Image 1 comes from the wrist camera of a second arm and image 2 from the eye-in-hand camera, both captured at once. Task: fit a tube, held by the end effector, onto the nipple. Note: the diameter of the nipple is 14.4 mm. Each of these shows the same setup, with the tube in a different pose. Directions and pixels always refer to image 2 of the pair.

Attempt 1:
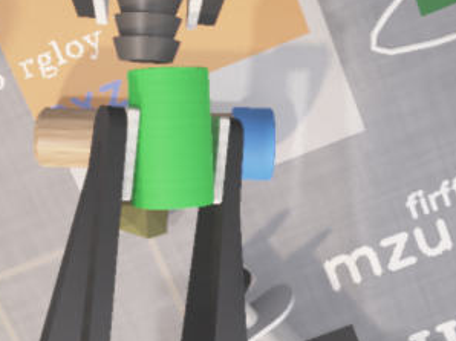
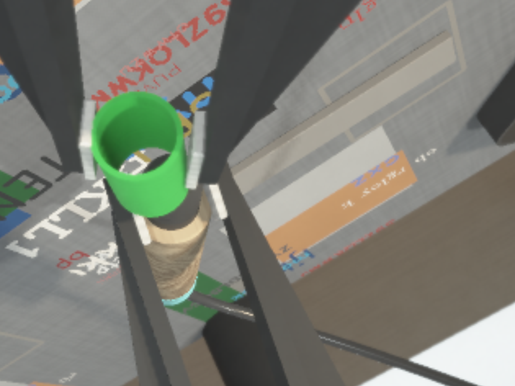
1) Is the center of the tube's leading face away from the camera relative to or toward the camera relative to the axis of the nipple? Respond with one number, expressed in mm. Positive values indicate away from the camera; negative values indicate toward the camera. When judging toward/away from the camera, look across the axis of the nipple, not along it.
-1

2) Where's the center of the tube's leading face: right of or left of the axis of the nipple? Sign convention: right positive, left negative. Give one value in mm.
-5

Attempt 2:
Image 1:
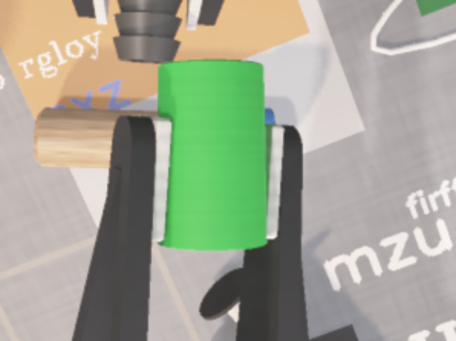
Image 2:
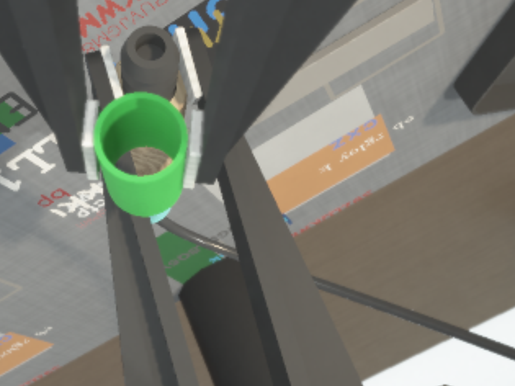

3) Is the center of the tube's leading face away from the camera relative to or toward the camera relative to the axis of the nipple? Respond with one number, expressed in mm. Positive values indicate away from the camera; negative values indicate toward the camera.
-34

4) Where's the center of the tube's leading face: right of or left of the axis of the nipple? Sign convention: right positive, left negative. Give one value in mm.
0
